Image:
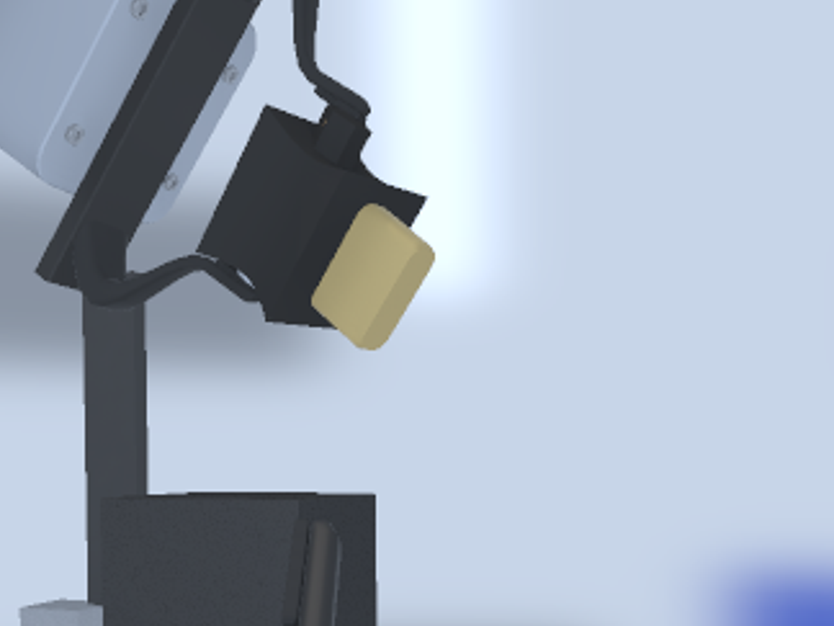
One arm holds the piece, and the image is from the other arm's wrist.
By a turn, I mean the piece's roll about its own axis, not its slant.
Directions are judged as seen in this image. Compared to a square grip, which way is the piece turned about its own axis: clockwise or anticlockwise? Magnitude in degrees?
11° anticlockwise
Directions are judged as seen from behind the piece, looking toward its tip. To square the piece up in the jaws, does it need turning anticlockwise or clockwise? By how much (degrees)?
11° anticlockwise
